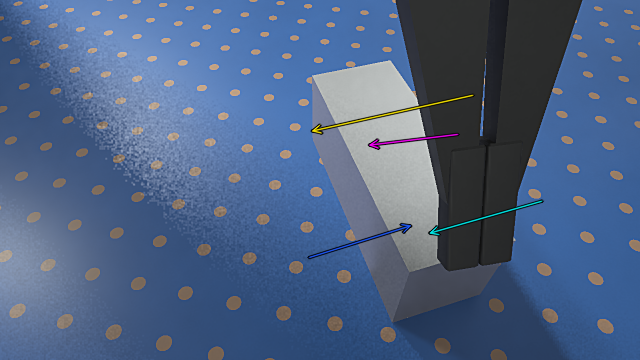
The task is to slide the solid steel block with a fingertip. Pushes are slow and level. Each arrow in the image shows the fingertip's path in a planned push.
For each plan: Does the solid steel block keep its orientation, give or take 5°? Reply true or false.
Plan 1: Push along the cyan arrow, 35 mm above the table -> false
